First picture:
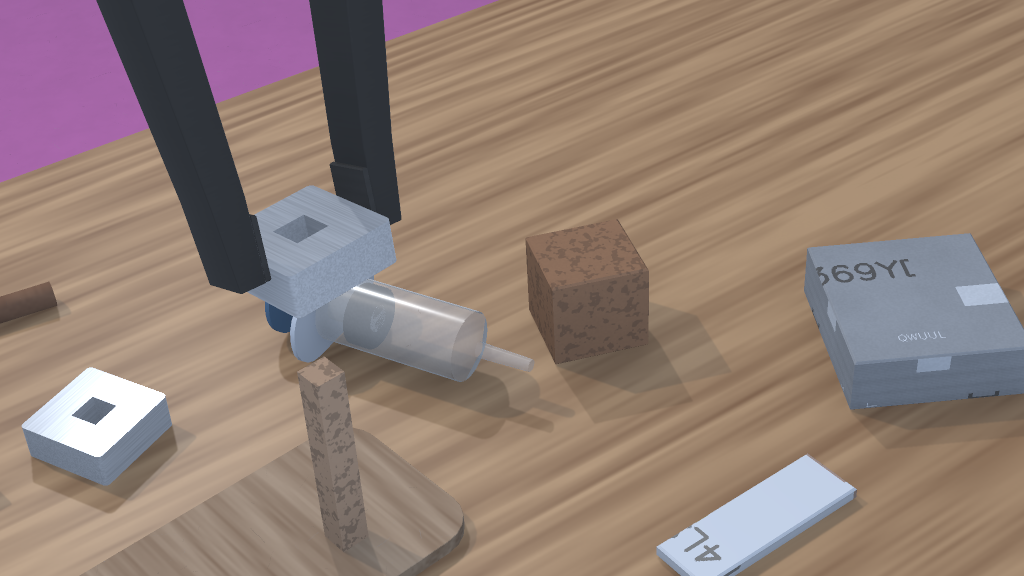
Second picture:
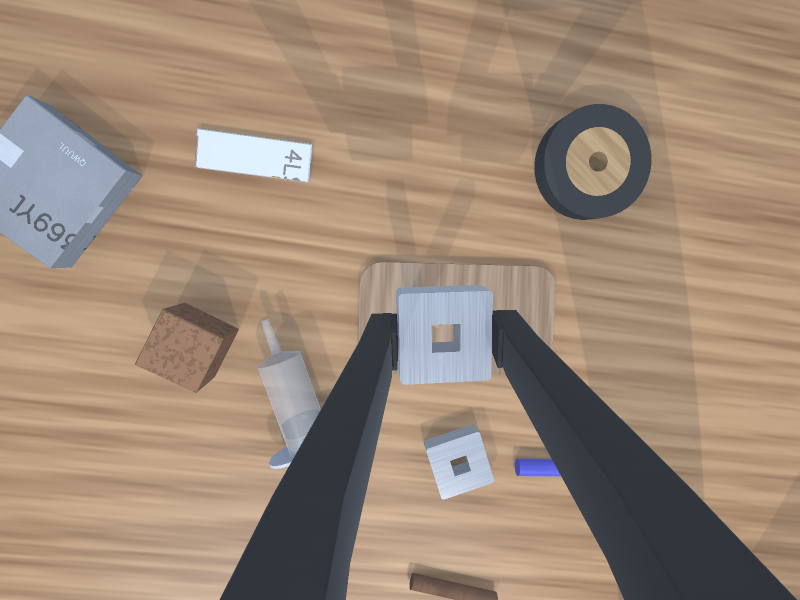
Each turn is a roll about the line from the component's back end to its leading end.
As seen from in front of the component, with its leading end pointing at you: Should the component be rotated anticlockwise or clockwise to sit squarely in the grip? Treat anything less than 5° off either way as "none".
none

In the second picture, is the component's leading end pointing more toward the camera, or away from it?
away

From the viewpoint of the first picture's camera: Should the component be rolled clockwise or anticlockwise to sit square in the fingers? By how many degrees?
anticlockwise, 1°
